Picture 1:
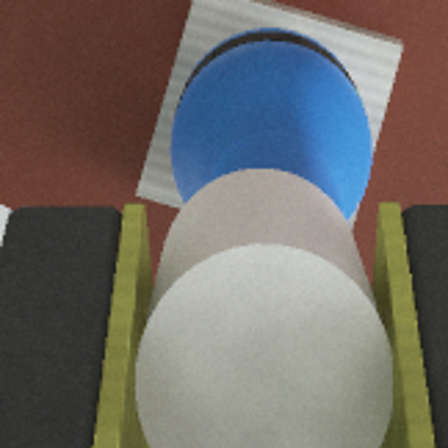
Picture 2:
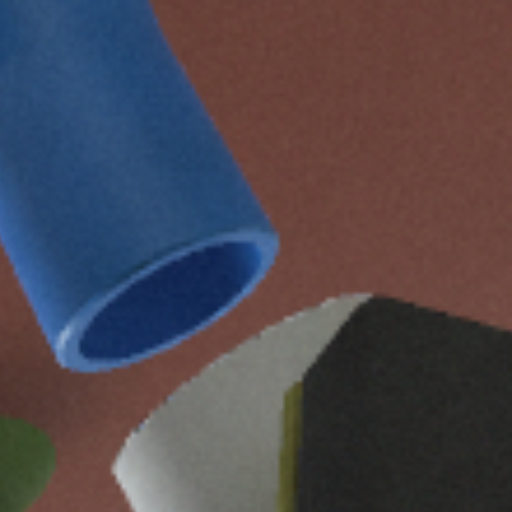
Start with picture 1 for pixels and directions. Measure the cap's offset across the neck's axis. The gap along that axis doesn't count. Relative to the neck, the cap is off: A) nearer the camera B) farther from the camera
A
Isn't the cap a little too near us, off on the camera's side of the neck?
Yes
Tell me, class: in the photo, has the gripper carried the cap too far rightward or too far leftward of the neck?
It has carried it too far leftward.
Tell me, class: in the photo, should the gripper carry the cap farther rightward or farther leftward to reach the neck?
It should carry it farther rightward.
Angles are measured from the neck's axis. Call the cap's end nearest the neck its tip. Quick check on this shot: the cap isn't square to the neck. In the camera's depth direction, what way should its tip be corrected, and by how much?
Toward the camera, 3°
